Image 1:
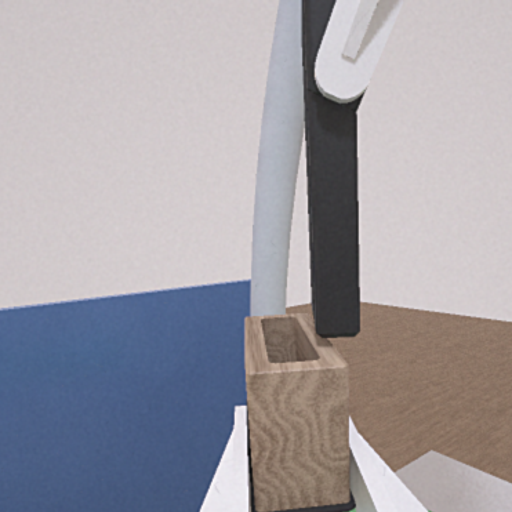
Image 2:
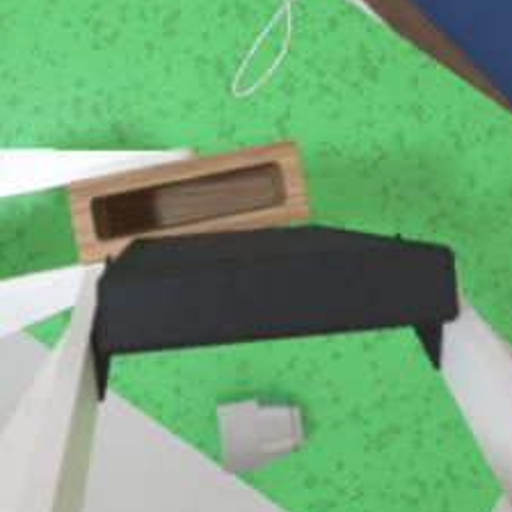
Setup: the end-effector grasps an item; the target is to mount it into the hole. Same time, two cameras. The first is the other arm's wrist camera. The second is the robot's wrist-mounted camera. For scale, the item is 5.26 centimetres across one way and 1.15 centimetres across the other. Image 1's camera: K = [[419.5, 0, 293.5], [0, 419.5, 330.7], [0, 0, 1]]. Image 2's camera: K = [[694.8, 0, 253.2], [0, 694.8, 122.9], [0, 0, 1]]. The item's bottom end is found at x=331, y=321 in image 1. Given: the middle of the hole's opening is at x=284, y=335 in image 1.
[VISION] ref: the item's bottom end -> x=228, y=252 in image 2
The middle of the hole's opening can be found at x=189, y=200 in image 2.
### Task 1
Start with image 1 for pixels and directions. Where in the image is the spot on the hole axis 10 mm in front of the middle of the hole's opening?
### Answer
x=283, y=301
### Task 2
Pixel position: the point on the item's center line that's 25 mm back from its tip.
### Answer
x=329, y=241
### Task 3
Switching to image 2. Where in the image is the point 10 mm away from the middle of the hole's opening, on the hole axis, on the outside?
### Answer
x=189, y=201
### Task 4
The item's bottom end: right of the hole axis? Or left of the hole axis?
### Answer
Right
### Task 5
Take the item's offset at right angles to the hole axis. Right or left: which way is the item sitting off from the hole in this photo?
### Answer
right
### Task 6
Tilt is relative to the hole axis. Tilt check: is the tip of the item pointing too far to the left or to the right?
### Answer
left
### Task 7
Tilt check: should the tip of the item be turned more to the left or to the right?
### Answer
right
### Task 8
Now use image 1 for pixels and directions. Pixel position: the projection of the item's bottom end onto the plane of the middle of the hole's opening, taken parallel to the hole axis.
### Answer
x=331, y=326
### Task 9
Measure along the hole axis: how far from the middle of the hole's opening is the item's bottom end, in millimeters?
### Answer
1.3 mm
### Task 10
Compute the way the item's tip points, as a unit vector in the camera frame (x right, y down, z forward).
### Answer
[0.04, 0.98, 0.18]
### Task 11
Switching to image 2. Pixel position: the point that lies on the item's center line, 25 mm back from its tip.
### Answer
x=237, y=259
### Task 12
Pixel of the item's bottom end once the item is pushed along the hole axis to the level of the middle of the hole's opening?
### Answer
x=228, y=251
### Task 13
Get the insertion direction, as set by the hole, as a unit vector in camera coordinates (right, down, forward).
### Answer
[-0.08, 0.10, 0.99]
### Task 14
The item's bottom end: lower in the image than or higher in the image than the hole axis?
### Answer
Lower
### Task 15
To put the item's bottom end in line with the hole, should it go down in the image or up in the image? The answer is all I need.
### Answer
Up
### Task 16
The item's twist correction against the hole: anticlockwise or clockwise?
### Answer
The twist correction is anticlockwise.
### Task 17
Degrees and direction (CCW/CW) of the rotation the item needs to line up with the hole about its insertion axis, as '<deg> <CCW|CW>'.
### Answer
8 CCW
